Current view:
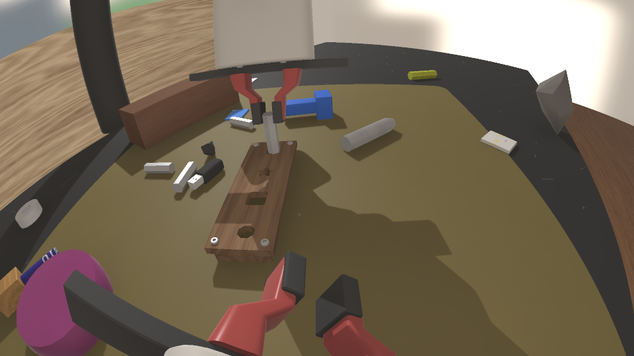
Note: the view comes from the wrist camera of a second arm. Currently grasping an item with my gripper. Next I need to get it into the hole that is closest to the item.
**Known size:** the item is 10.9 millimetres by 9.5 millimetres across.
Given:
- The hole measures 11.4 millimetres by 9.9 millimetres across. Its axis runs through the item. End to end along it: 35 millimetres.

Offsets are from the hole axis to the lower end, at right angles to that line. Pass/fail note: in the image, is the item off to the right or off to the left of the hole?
Off to the right
